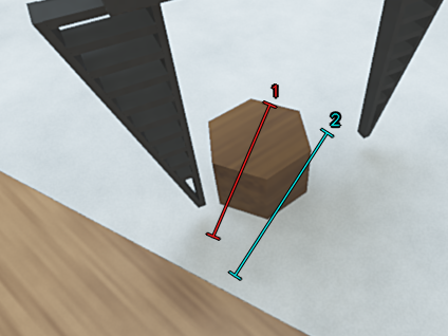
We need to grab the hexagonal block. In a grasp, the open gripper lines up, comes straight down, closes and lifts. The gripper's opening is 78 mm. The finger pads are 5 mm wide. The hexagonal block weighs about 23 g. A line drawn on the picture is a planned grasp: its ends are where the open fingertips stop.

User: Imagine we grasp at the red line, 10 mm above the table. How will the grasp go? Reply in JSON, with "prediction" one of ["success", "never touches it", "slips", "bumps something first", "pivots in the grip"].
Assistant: {"prediction": "success"}
